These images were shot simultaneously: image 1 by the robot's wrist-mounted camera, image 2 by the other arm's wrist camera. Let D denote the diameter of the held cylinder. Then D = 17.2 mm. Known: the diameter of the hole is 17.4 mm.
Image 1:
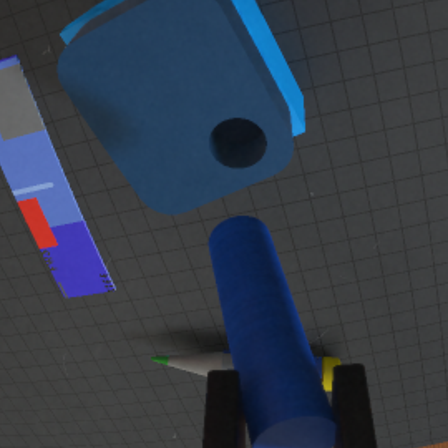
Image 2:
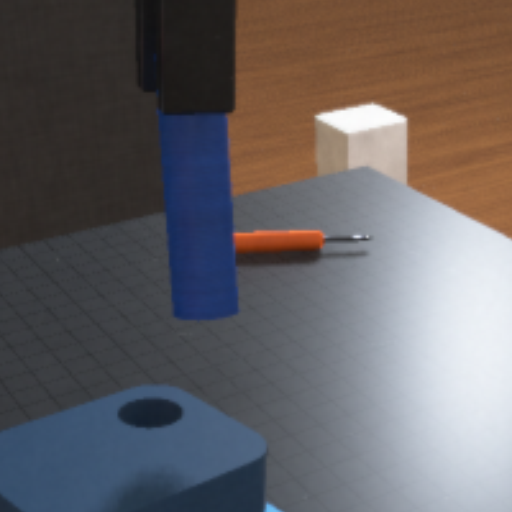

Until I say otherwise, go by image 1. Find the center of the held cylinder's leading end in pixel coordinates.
(239, 241)
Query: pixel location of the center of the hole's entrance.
(237, 143)
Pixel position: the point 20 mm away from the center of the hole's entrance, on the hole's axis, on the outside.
(235, 180)
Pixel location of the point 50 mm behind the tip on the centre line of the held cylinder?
(278, 380)
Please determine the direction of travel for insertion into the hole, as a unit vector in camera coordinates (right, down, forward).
[-0.01, -0.52, 0.85]
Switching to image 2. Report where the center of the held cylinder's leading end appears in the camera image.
(206, 313)
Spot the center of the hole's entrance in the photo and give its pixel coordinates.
(150, 412)
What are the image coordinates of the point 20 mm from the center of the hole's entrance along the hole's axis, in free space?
(149, 344)
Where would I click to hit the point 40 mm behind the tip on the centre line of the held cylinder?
(195, 160)
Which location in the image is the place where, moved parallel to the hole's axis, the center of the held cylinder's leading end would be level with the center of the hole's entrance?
(206, 405)
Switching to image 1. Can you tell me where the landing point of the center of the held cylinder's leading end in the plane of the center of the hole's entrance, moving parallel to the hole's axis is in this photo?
(241, 186)
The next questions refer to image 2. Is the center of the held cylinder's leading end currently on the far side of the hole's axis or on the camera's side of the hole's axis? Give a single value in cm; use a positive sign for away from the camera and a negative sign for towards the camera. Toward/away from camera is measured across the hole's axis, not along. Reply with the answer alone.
0.4
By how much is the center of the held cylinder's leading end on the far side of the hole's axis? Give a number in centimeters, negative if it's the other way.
0.4
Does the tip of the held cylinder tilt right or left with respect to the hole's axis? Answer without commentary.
Right
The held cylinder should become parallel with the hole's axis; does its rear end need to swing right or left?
Right
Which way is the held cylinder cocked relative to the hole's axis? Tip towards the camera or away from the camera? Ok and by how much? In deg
Towards, 10°
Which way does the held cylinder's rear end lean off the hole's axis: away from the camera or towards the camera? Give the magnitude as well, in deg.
Away, 10°
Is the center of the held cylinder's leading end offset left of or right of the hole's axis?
Right
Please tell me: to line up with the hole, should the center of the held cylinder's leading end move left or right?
Left
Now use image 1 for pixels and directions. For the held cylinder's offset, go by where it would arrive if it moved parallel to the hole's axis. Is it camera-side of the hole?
No.
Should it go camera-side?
Yes.
